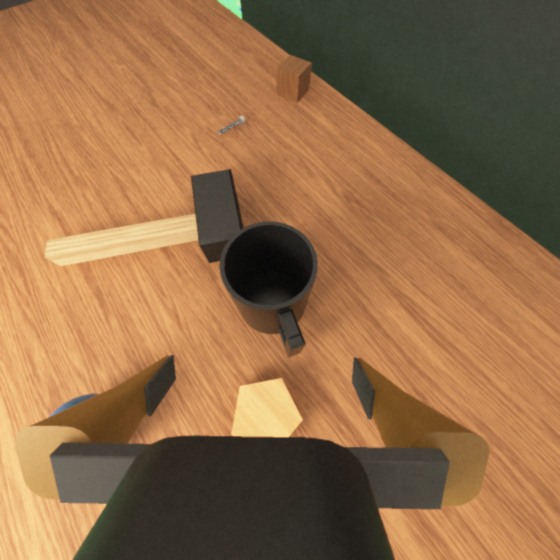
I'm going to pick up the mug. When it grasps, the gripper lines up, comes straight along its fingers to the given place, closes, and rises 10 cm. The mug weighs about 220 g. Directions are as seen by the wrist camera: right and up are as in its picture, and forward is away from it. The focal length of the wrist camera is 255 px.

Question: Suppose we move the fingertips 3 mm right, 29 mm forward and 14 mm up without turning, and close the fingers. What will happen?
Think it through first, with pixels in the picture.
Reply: Open fingertips: (196, 333) and (345, 335)
Their height above the table: 86 mm
Way in: clear.
The fingers overlap it by 1 mm from their tips.
They meet a corner or a slope.
That's too steep for friction to hold.
Answer: It slips out as the fingers close.

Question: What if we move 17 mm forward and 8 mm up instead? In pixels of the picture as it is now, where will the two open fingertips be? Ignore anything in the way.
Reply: (185, 345) and (345, 347)

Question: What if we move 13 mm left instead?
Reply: (153, 367) and (330, 369)

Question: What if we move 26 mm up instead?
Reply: (175, 324) and (352, 326)

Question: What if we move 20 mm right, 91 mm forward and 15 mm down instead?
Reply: (235, 350) and (346, 352)

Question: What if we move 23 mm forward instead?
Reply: (188, 355) and (342, 357)

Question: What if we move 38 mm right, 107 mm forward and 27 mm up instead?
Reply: (255, 304) and (360, 306)

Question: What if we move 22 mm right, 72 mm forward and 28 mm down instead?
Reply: (233, 371) and (353, 373)

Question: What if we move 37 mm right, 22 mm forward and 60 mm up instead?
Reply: (242, 270) and (397, 271)
